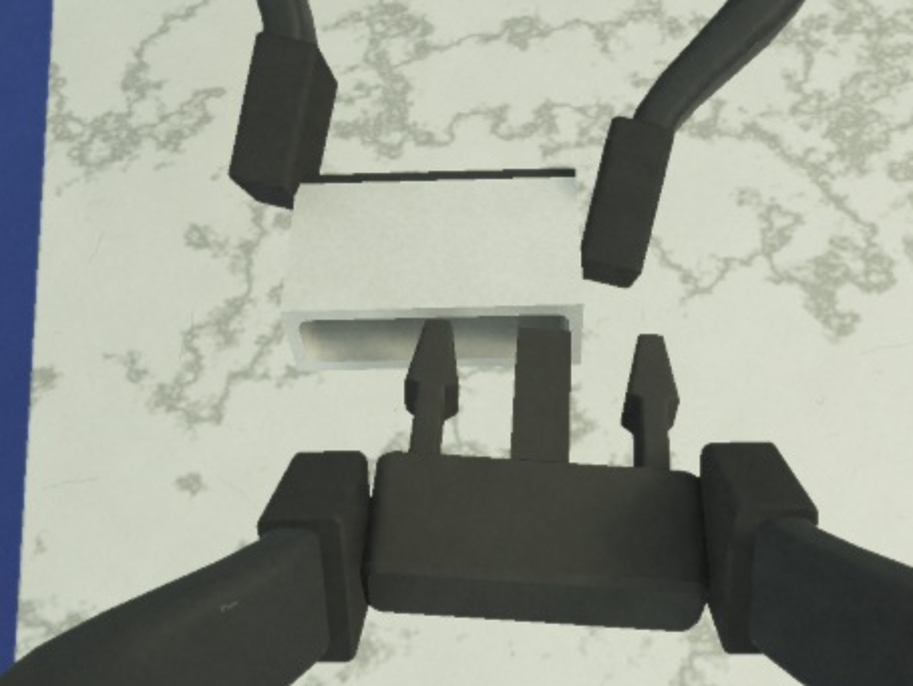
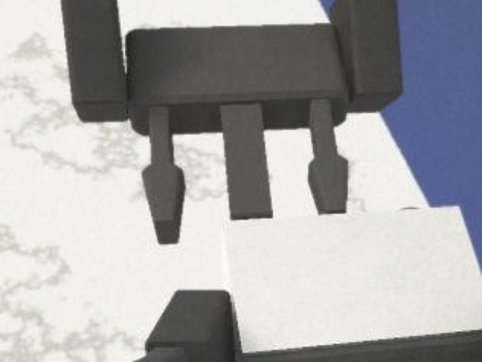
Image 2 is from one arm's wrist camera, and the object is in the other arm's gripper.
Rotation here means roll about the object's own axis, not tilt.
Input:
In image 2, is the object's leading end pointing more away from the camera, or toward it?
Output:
Toward
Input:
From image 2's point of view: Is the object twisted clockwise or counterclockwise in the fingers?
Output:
Counterclockwise
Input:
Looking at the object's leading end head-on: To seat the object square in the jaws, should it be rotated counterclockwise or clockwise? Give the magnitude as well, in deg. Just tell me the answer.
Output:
Clockwise, 4°
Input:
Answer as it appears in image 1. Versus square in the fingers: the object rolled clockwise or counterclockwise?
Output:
Clockwise
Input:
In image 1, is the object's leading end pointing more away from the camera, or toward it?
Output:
Away
